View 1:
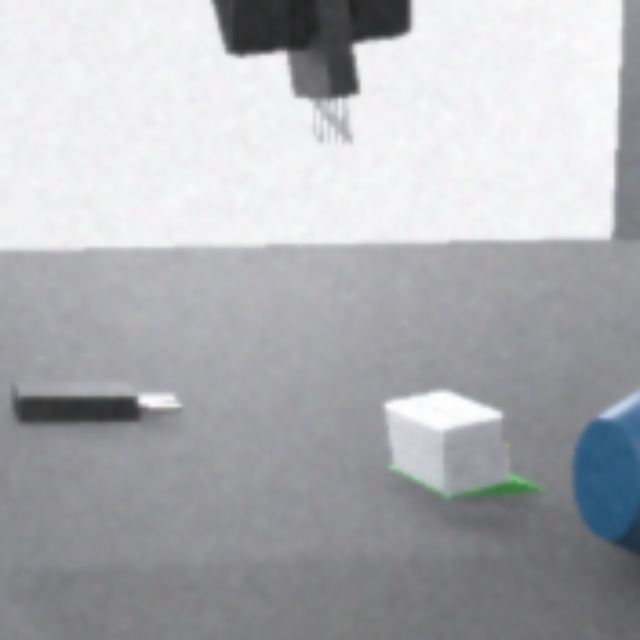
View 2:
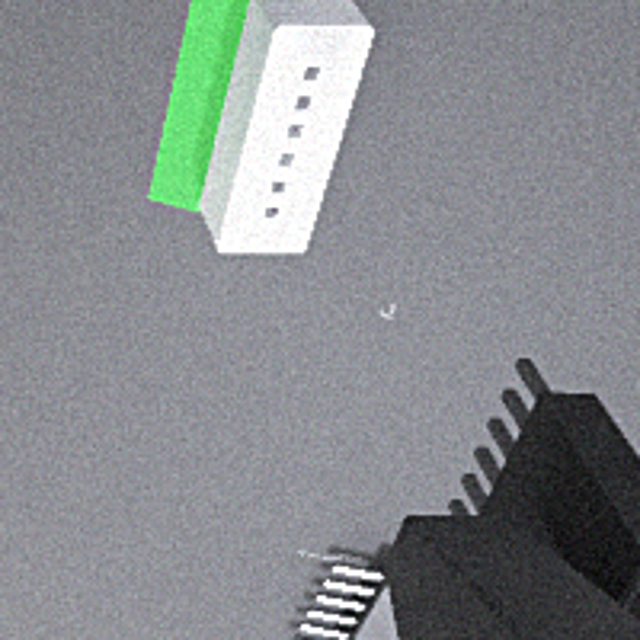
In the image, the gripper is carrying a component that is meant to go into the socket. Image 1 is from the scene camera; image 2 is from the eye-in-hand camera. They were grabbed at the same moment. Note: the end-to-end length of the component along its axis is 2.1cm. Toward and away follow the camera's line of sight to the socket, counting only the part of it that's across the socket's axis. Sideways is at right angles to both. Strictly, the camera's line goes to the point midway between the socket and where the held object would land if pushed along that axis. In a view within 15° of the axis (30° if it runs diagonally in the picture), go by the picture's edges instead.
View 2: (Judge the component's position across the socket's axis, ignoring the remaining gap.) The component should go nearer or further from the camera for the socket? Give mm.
Nearer, 8.4 mm.
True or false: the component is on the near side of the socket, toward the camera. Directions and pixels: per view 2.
False
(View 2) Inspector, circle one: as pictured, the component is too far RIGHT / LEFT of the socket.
Right
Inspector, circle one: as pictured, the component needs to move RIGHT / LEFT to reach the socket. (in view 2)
Left
